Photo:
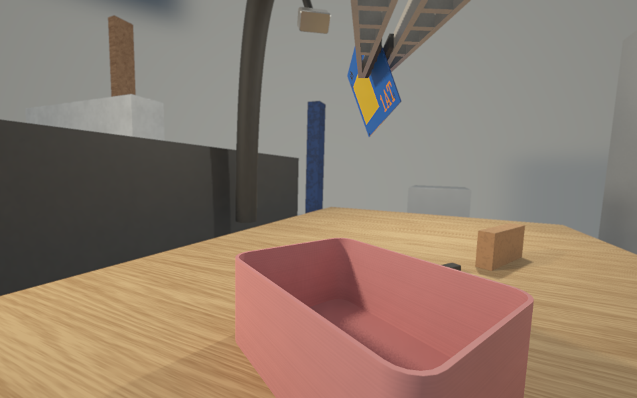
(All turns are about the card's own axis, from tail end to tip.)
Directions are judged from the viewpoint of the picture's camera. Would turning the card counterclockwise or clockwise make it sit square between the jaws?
Clockwise
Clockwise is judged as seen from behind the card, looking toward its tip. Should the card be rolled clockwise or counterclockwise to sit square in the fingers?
Clockwise
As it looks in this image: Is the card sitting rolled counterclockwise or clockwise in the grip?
Counterclockwise
